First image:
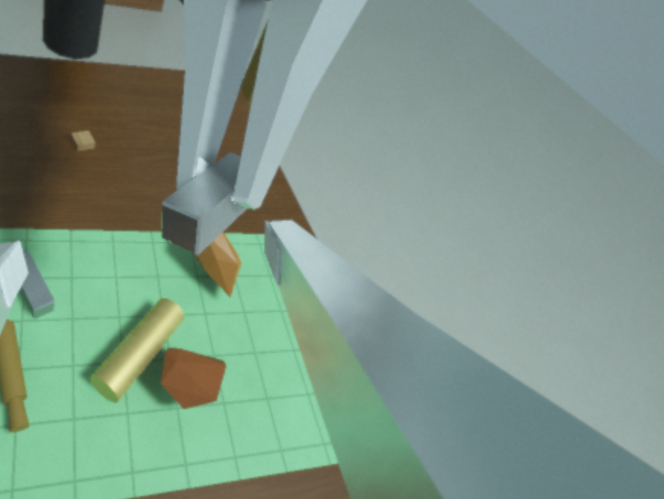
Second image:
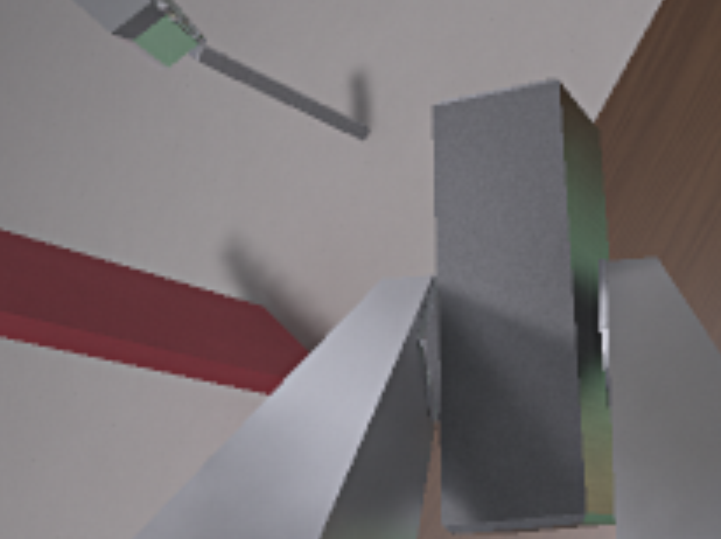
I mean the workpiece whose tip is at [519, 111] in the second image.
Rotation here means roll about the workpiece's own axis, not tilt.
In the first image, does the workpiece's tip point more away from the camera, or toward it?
Toward
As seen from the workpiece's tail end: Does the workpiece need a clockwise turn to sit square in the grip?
Yes
